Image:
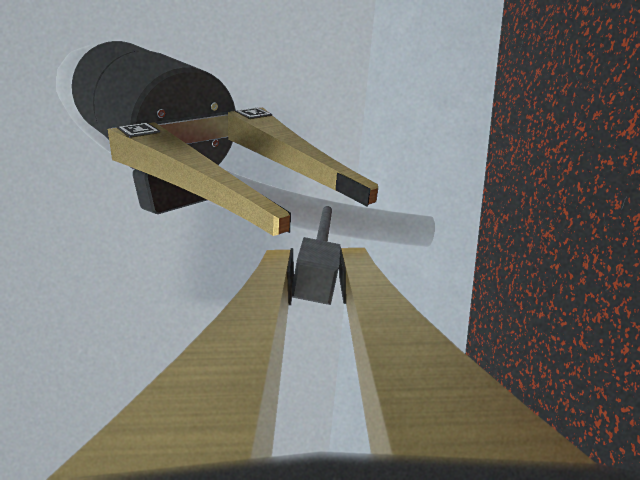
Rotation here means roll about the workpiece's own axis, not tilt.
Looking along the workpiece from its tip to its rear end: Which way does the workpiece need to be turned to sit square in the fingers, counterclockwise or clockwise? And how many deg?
Clockwise, 12°

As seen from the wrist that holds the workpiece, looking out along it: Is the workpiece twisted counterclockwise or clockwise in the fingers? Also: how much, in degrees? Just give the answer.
Clockwise, 12°

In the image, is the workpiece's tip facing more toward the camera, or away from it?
Away
